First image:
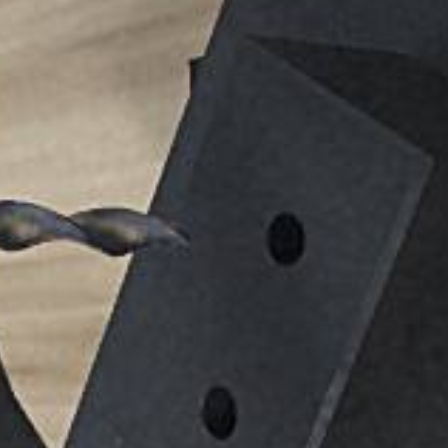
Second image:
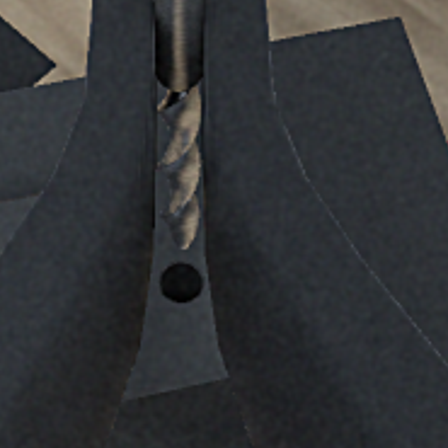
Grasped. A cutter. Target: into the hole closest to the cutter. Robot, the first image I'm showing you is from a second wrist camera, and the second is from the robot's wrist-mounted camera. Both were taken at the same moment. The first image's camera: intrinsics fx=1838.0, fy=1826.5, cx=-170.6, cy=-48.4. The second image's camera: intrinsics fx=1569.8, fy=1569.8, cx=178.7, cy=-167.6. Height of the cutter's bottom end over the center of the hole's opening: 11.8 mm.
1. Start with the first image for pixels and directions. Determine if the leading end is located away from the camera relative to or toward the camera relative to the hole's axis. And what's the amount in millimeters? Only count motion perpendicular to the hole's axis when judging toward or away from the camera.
0 mm

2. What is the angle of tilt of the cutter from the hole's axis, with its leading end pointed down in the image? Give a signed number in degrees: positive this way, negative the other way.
0
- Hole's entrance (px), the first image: (283, 239)
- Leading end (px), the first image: (175, 235)
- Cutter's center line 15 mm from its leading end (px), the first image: (27, 227)
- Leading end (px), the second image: (179, 232)
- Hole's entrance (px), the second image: (181, 281)
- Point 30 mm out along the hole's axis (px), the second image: (181, 144)
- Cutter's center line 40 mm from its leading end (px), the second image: (179, 14)
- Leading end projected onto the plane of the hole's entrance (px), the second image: (179, 281)
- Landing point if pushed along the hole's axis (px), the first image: (282, 241)
